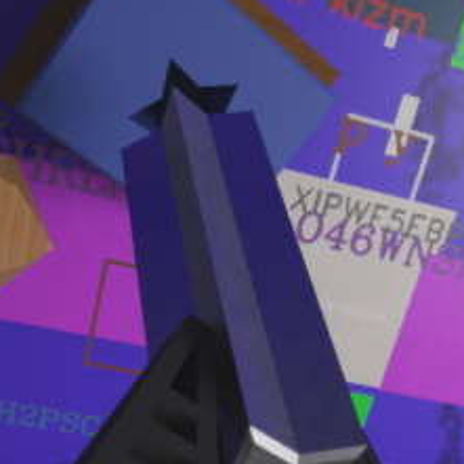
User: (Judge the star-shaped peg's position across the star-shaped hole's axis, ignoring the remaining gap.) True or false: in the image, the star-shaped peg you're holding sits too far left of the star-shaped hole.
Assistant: True
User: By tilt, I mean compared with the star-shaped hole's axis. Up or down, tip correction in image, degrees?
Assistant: Down 20°
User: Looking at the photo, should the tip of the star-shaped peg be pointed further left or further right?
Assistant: It should be pointed further right.
